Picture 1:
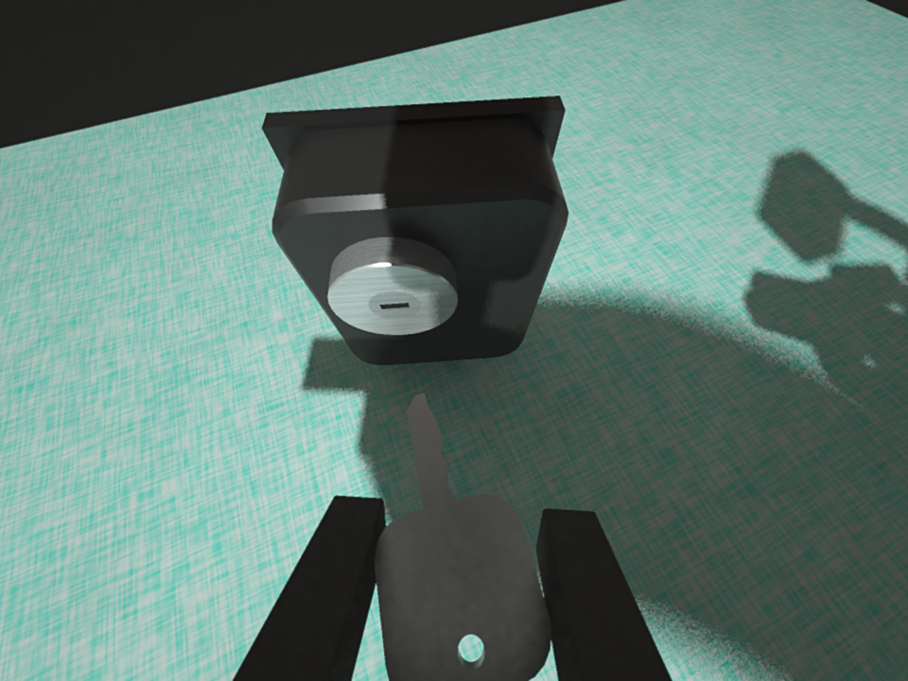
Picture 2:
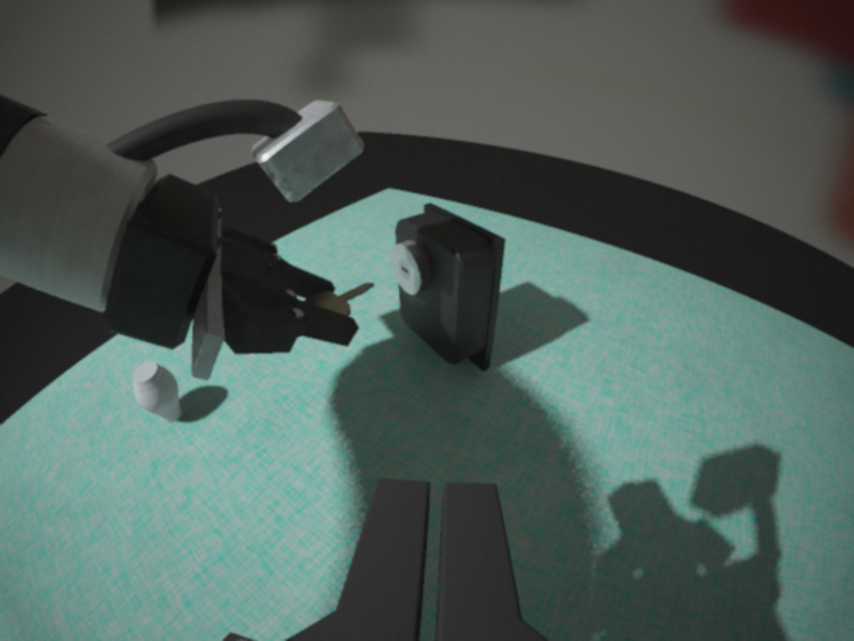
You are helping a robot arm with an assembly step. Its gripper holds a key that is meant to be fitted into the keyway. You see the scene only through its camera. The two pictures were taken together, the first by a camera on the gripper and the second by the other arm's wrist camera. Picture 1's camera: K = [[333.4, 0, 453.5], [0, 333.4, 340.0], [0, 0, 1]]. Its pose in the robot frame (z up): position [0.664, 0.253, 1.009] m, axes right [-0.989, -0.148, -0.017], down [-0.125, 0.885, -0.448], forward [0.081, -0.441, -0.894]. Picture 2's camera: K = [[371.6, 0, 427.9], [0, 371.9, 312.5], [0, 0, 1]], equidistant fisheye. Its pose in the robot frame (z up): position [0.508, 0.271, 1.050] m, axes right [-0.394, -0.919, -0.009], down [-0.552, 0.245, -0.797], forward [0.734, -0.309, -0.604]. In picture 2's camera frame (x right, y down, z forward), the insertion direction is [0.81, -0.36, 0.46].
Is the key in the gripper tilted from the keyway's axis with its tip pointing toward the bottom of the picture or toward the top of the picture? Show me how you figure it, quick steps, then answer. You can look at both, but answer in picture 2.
Tip at (373, 284)
20 mm back along its center line: (343, 299)
If it were straight, that would be at (340, 297)
The difference has a component of 3.3 px toward the bottom of the picture
At about 1.92 px/mm, that's 3.3 / 1.92 = 1.7 mm
Its back end leans asin(1.7 / 20) = 5° that way, so its tip points toward the top of the picture
So: Up

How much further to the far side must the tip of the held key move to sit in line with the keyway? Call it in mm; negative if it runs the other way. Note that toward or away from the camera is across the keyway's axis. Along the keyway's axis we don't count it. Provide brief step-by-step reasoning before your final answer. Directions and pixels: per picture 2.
Picture 2: tip at (373, 284), keyway at (404, 269)
Picture 1: tip at (420, 395), keyway at (394, 305)
Let g be the gap along the axis, d the offset away from picture 2's camera, and s the offset downward in picture 2
s ≈ 1.4 mm
In picture 2 it looks 18.9 mm out along the axis: 0.89 g + 0.45 d = 18.9
In picture 1 it looks 5.5 mm across the axis (right is positive): -0.71 d + 0.71 s = 5.5
Solving: g = 24.4 mm, d = -6.3 mm
So: 6.3

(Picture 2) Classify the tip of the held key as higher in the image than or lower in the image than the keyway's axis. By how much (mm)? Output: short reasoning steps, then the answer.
Tip at (373, 284), keyway at (404, 269)
Gap along the axis ≈ 24.2 mm
Pushed straight in, it lands at (410, 270)
Its miss has a component of 2.5 px toward the bottom of the picture
Scale that way ≈ 1.73 px/mm
Offset = 2.5 / 1.73 = 1.4 mm
So: 1.4 mm lower

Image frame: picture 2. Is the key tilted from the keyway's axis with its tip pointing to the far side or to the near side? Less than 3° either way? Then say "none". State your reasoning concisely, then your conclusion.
If it were straight, the key would be seen about 69° from end-on
It's seen about 61° from end-on
Its back end leans 69 - 61 = 8° to the near side, so its tip points to the far side
So: Far side

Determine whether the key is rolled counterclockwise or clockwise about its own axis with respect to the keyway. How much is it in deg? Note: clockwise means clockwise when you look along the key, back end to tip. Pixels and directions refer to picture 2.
0°
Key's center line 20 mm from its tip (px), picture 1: (441, 498)
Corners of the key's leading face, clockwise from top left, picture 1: (415, 395), (424, 393), (425, 395), (416, 398)
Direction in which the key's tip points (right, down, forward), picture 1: [-0.23, -0.86, 0.45]
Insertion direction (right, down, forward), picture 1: [-0.07, -0.89, 0.45]
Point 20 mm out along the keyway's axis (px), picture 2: (375, 280)
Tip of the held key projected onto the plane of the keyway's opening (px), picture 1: (417, 298)
